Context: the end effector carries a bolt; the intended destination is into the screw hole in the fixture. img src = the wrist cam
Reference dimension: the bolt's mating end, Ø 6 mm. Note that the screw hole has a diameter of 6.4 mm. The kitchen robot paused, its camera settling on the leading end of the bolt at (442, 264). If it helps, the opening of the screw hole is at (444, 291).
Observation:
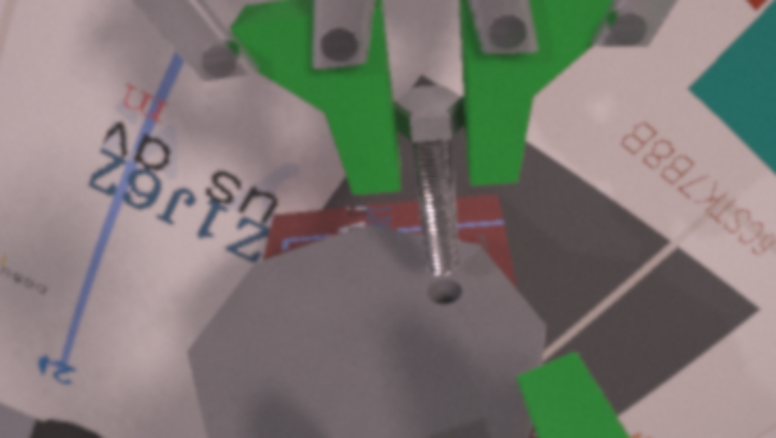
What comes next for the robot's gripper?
It's lined up and straight, so slide it straight in.
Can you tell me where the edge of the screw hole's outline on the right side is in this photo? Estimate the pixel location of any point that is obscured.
(462, 290)
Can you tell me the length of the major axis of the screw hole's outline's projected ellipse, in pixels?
35 px
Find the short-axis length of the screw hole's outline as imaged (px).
25 px
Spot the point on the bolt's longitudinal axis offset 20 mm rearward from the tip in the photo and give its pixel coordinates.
(434, 167)
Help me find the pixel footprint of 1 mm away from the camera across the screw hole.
3.9
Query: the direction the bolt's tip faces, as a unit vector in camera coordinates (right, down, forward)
[0.07, 0.72, 0.69]
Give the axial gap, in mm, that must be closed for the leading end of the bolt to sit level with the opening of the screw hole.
6.6 mm
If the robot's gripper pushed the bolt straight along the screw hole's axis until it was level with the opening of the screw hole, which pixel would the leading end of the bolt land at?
(444, 292)
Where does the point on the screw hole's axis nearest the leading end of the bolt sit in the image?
(442, 264)
